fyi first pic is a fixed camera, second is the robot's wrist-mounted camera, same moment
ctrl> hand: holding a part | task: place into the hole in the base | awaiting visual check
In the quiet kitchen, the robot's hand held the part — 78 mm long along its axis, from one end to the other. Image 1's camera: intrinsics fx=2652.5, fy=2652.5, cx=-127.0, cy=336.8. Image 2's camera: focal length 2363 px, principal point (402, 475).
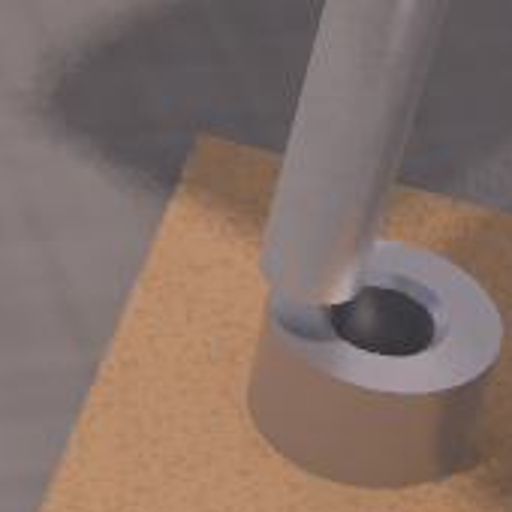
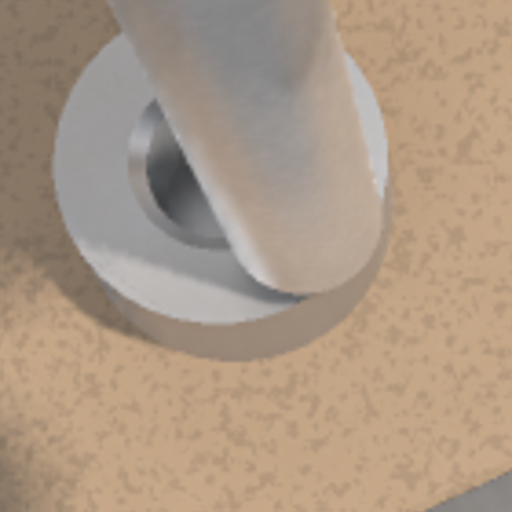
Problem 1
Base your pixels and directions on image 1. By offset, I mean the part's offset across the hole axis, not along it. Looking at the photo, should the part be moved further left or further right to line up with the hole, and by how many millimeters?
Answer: Further right, 9 mm
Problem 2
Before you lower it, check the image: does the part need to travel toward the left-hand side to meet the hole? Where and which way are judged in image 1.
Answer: No
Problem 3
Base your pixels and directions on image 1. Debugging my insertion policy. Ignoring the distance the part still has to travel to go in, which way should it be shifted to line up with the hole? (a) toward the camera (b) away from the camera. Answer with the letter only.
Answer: b
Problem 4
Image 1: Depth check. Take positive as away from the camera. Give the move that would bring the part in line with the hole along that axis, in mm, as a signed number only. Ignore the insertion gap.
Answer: +3
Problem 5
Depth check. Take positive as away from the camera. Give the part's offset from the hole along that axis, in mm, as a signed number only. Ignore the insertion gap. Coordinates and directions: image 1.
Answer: -3
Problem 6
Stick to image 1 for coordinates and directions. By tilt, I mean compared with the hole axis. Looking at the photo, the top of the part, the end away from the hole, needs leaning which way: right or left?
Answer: left
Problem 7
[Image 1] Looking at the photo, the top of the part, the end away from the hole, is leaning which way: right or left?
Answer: right
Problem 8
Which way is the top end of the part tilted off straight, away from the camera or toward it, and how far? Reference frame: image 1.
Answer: Away from the camera, 1.6 degrees
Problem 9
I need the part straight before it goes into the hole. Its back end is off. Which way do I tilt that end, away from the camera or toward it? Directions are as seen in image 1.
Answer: Toward the camera.
